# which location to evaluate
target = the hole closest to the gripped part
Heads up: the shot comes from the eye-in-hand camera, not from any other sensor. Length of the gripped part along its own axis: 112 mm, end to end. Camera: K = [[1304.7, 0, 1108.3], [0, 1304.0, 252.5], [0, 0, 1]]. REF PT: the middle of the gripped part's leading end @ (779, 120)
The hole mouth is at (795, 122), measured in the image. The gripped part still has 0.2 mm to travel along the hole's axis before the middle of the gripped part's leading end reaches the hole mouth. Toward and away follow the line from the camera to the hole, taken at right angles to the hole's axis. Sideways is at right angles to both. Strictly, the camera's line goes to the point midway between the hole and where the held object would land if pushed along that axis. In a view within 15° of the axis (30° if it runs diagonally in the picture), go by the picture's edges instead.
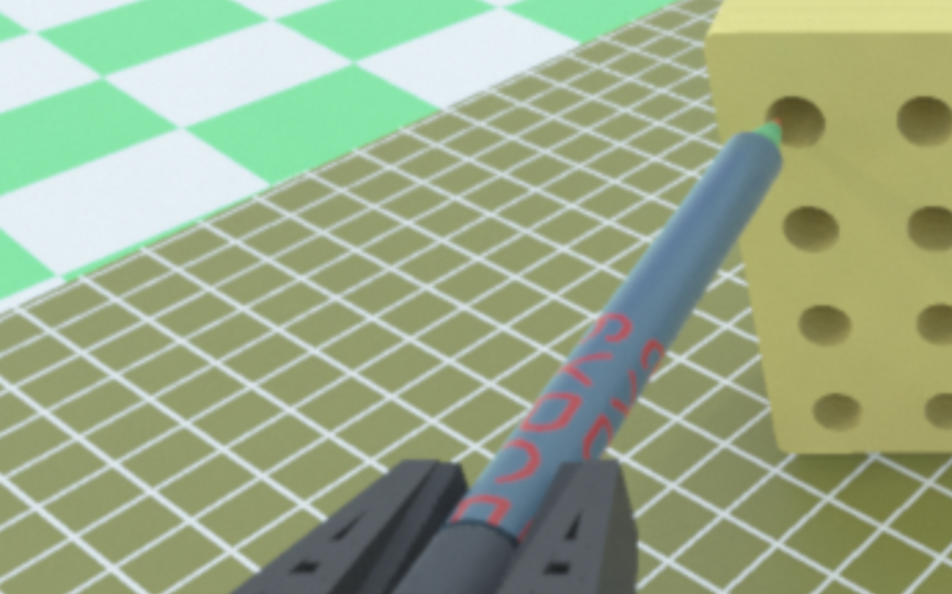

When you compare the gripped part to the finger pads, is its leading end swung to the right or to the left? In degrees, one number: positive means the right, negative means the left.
5
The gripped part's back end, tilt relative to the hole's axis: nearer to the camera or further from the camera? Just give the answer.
Nearer
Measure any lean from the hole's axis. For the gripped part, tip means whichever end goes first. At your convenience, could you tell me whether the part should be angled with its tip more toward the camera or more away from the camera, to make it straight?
Toward
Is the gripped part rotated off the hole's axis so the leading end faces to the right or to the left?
Right
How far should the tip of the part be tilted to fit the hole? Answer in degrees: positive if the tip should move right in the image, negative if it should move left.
-7°
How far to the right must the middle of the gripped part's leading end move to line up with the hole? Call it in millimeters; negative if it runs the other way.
2.6
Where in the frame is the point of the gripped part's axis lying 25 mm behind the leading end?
(730, 192)
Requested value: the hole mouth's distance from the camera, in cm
22.3 cm
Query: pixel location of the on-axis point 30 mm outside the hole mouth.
(760, 224)
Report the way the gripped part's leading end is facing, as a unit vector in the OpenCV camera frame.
[0.08, -0.51, 0.85]
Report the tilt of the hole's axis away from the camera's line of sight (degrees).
32
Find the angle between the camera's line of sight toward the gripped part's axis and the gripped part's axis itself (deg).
31
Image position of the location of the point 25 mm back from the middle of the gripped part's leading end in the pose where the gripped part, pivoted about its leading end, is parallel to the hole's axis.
(748, 204)
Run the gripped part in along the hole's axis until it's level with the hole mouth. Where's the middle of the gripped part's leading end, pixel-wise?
(779, 120)
